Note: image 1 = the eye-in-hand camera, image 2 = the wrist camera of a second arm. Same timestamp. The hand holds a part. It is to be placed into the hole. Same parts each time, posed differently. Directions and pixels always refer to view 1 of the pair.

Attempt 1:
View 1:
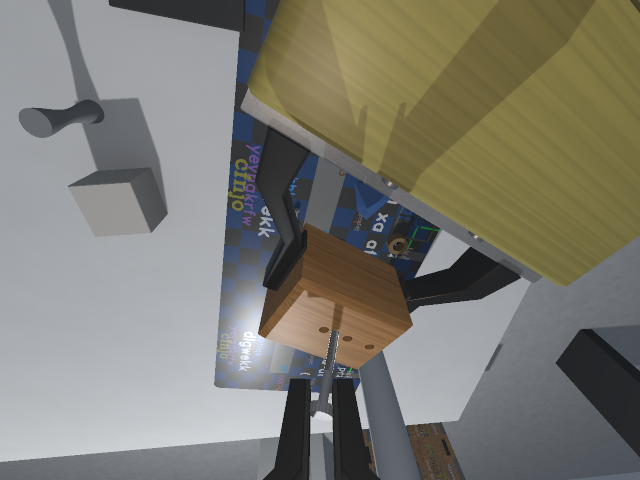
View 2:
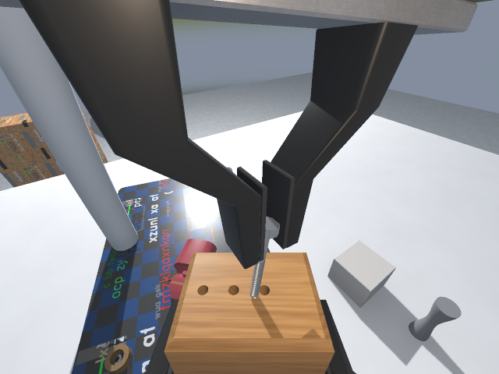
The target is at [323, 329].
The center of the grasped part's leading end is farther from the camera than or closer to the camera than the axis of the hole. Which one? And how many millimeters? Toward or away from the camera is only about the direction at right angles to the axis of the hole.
0 mm

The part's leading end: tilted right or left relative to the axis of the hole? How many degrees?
Right, 12 degrees
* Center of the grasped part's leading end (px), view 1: [335, 332]

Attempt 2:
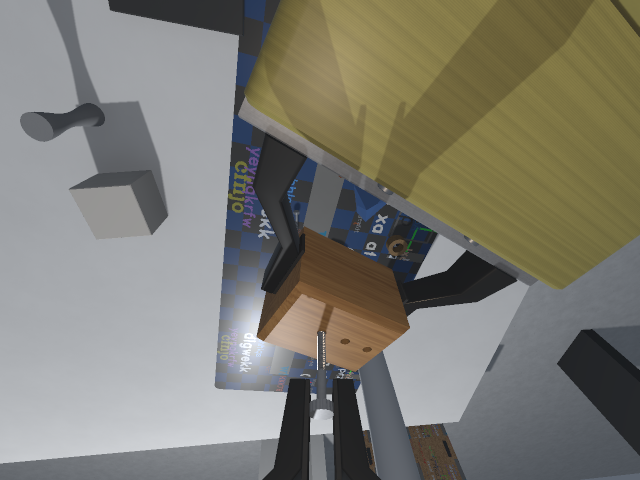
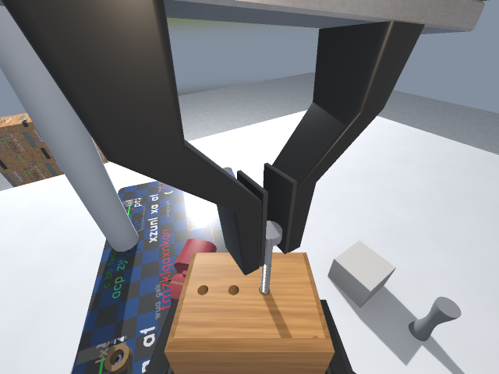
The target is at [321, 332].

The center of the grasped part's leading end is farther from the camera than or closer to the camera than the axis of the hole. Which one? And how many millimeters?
0 mm

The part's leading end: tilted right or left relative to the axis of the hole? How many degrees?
0 degrees
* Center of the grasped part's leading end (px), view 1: [321, 333]

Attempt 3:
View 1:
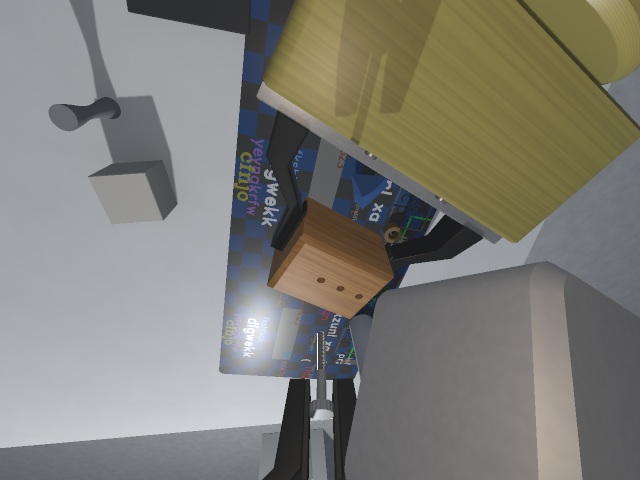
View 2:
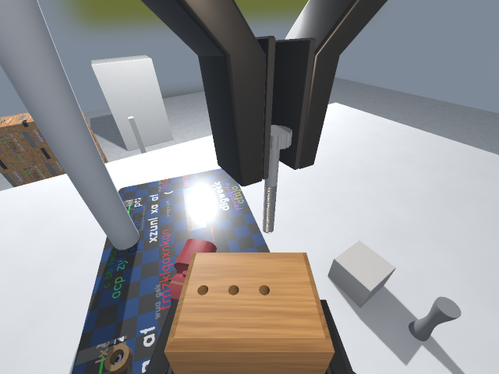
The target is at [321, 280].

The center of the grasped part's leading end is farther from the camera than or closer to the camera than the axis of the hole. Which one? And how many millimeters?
0 mm

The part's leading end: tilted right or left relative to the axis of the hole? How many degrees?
0 degrees
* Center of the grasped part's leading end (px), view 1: [321, 333]

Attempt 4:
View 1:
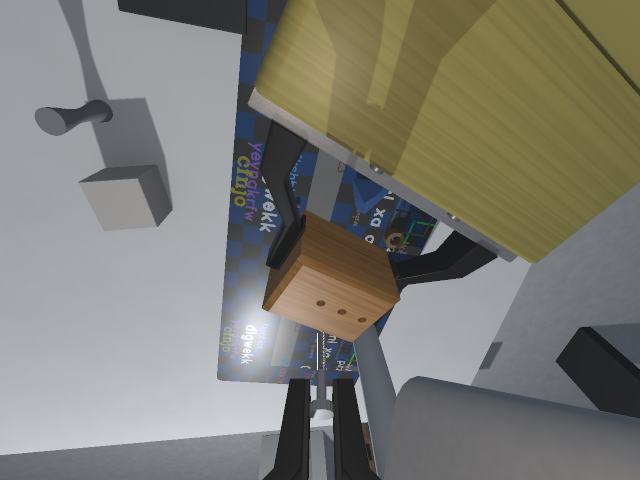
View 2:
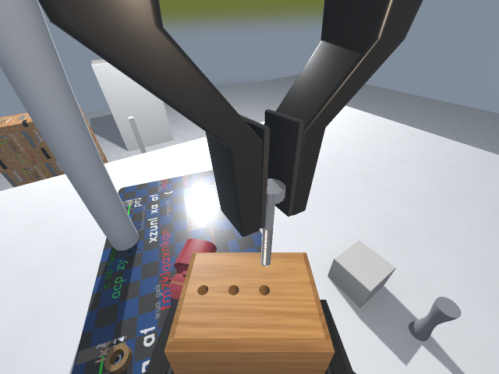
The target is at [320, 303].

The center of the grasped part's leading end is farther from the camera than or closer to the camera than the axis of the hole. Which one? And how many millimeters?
0 mm

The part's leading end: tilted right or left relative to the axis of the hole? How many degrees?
0 degrees
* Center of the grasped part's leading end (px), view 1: [321, 333]

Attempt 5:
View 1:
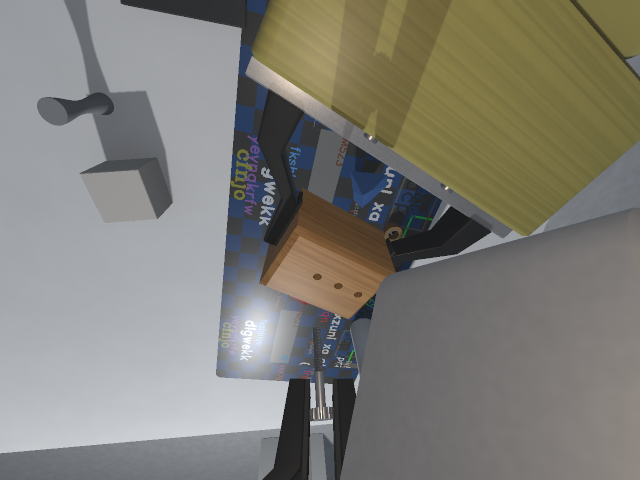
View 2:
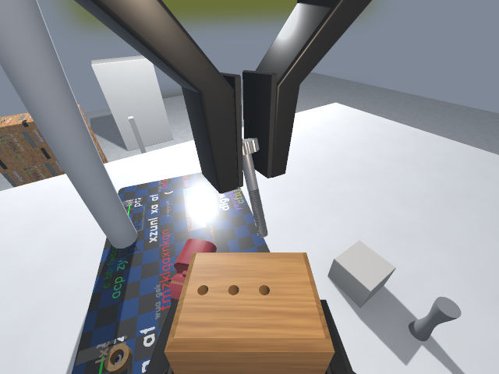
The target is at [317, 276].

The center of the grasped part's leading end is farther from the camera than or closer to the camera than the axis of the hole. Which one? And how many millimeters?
Farther, 2 mm

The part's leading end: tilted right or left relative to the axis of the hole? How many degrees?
Left, 4 degrees
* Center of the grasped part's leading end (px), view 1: [316, 327]

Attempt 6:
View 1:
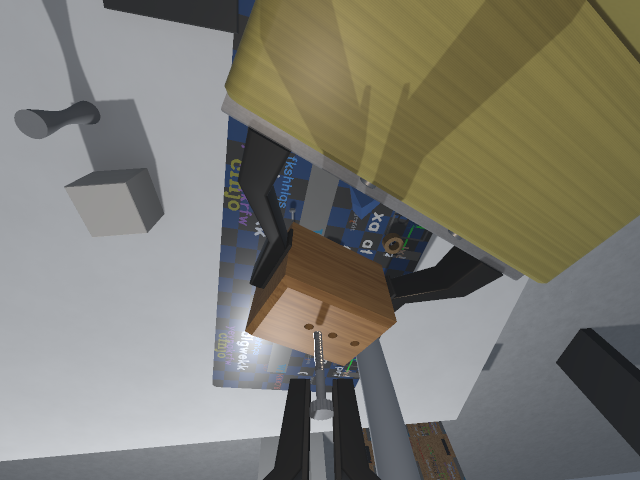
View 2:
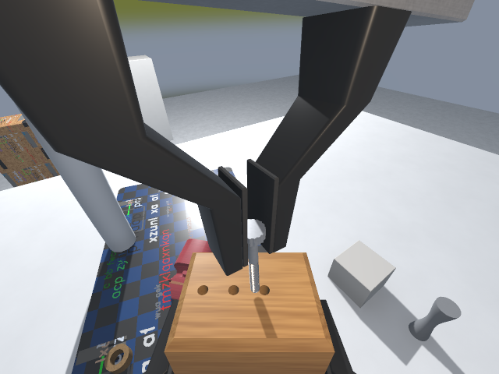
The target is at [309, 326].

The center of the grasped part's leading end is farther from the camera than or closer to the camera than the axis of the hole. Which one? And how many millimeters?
Farther, 1 mm

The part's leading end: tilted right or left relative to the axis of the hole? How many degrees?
Left, 3 degrees
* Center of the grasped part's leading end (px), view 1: [317, 333]
